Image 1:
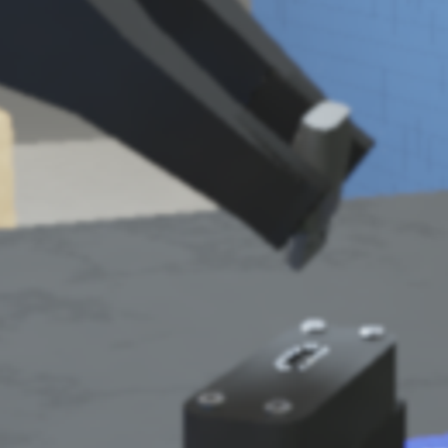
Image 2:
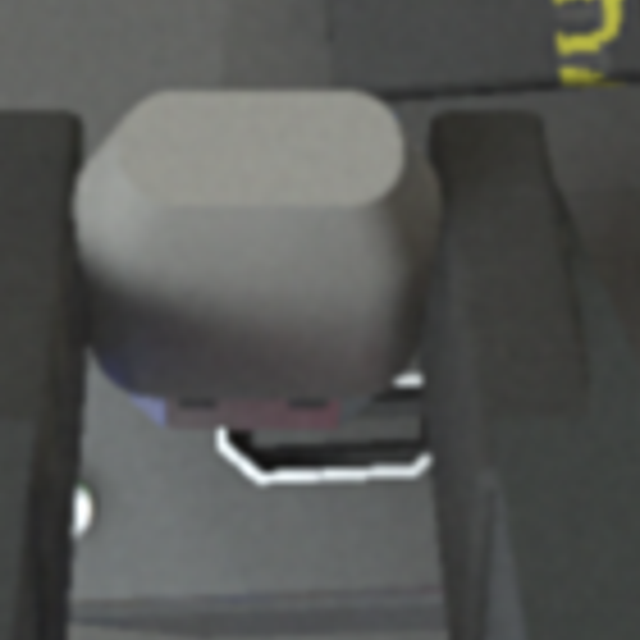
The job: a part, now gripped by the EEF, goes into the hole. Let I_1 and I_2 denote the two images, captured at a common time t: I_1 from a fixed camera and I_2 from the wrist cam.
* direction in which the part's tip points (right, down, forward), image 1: [-0.19, 0.87, 0.44]
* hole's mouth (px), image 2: (335, 429)
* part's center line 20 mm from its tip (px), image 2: (257, 246)
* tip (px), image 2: (251, 392)
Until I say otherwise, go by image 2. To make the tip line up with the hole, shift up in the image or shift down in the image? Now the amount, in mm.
0.0 mm
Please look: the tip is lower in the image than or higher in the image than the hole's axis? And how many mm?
0.0 mm
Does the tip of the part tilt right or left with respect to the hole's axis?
left
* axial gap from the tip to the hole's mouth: 20.9 mm
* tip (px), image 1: (303, 255)
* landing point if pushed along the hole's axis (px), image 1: (303, 355)
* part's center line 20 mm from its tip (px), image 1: (318, 166)
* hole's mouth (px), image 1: (300, 357)
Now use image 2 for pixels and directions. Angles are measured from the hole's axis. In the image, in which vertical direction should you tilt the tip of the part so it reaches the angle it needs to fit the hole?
Up
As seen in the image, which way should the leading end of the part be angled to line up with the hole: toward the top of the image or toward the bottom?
top
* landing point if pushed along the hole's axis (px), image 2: (308, 430)
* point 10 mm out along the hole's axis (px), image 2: (311, 412)
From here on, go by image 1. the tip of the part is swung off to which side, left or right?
left
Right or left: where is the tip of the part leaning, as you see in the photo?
left
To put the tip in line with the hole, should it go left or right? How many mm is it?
0.7 mm left
